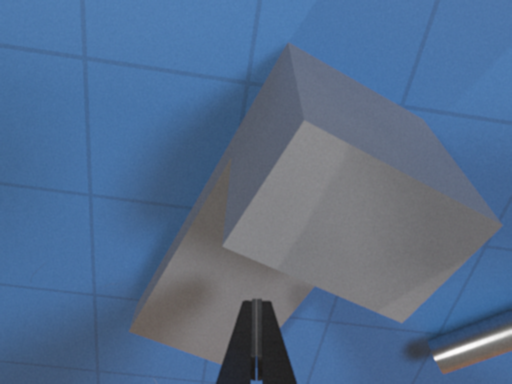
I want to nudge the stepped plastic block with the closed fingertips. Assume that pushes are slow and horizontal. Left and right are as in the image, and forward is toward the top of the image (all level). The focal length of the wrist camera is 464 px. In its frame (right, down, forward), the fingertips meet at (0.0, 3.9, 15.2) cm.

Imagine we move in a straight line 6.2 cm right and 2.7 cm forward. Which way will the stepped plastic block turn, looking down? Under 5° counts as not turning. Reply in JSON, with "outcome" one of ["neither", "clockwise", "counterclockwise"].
{"outcome": "counterclockwise"}

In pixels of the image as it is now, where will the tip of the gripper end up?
(467, 245)

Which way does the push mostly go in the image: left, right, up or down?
right

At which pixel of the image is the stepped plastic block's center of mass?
(292, 216)
